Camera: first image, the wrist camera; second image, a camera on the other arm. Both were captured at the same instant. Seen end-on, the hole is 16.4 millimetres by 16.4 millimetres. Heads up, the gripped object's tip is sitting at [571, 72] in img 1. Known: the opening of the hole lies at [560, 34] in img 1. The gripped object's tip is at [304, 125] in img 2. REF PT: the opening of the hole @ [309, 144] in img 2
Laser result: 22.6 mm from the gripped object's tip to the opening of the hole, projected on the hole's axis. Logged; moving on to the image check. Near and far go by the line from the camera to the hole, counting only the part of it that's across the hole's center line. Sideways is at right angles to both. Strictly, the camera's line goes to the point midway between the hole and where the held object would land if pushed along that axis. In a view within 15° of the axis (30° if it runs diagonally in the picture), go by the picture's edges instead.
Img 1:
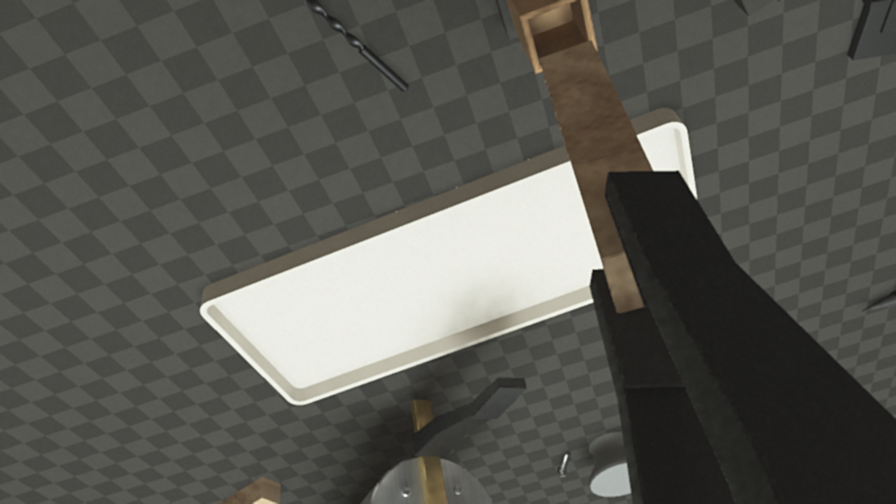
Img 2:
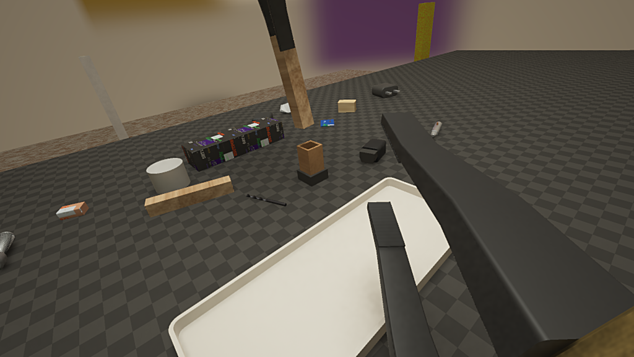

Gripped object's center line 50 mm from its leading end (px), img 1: [607, 168]
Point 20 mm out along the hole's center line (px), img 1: [578, 66]
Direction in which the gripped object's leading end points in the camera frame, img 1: [-0.03, -0.64, 0.77]
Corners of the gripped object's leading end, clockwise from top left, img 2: [295, 127], [305, 122], [314, 123], [303, 129]
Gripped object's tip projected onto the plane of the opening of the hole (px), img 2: [307, 145]
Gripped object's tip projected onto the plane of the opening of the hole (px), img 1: [551, 35]
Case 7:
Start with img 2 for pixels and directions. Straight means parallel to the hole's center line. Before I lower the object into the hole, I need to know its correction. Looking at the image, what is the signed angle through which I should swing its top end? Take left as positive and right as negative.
-8°
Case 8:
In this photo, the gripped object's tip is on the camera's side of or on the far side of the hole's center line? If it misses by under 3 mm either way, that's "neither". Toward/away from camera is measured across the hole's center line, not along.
neither
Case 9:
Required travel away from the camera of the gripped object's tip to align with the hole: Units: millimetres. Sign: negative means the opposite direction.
1.1
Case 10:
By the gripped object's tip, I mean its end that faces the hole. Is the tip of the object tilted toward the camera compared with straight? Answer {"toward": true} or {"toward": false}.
{"toward": true}
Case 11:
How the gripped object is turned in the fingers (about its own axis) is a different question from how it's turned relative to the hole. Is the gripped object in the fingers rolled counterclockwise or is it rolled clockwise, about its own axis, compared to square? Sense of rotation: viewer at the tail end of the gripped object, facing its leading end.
Counterclockwise
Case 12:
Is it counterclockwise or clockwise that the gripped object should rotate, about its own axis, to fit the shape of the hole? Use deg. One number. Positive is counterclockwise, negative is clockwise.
-1
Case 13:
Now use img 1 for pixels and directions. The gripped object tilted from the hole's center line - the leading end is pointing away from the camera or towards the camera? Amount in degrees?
Away, 7°
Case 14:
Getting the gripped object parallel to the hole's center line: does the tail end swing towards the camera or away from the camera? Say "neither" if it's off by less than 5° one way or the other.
Away
